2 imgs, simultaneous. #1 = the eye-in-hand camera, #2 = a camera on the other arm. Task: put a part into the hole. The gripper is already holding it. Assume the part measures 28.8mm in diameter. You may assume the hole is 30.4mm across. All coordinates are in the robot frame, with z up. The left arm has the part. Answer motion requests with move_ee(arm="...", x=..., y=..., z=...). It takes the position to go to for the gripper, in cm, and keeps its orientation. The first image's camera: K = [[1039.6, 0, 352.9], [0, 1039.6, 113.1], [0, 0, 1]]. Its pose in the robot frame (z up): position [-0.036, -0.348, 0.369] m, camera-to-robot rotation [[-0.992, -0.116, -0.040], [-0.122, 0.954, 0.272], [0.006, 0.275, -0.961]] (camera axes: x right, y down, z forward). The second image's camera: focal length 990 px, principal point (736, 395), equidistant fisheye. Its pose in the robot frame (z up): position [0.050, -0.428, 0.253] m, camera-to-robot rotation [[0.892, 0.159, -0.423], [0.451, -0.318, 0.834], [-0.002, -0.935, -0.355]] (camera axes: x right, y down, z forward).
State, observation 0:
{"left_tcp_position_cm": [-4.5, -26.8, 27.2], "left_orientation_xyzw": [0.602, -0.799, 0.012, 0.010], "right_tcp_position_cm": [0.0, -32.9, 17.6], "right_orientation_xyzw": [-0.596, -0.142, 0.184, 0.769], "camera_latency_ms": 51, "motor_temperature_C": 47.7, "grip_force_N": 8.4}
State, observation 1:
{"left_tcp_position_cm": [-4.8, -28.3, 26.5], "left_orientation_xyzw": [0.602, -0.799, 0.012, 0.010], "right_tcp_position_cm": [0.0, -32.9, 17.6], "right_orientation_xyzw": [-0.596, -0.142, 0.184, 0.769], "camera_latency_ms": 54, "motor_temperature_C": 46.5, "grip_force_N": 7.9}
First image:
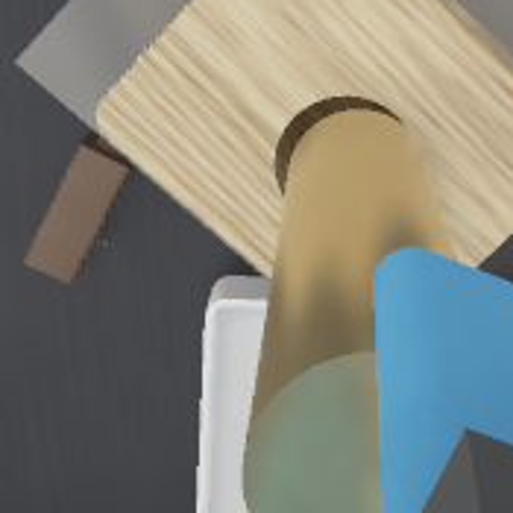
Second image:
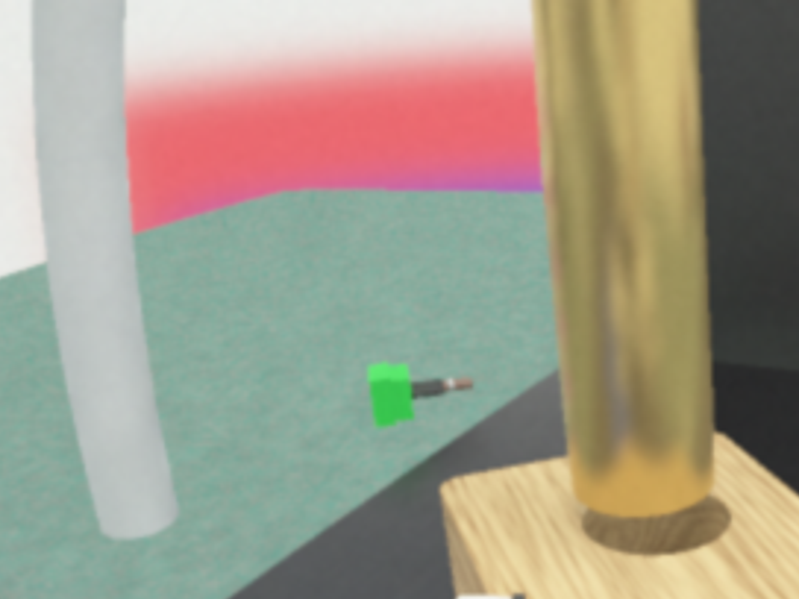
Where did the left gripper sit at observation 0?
[-4.5, -26.8, 27.2]
